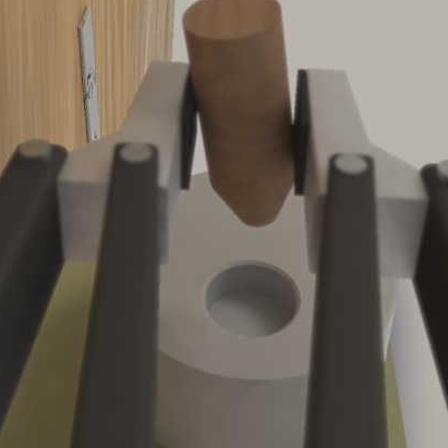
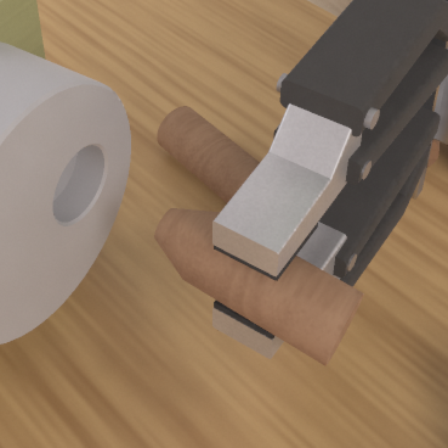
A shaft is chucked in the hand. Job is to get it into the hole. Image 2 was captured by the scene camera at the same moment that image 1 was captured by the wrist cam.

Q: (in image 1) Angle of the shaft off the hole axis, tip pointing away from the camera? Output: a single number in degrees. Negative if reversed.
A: 1
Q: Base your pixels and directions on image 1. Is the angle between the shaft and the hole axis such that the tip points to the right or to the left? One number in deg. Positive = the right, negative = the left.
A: 9
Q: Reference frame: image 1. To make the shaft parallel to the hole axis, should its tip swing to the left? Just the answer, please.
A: Yes
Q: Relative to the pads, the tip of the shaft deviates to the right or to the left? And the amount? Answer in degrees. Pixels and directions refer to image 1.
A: 9 deg right
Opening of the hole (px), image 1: (251, 296)
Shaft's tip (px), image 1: (258, 212)
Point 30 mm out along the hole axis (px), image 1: (257, 190)
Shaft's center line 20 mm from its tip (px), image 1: (247, 133)
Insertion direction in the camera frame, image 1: [-0.03, 0.87, 0.49]
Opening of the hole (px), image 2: (81, 184)
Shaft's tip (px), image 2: (164, 223)
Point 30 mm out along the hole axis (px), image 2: (185, 235)
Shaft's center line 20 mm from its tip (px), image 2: (239, 267)
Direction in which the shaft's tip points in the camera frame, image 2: [-0.84, -0.44, 0.33]
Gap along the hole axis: 24 mm
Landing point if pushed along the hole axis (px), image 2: (81, 183)
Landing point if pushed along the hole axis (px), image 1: (253, 297)
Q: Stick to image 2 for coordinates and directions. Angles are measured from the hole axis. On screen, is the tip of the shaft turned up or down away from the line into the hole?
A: up
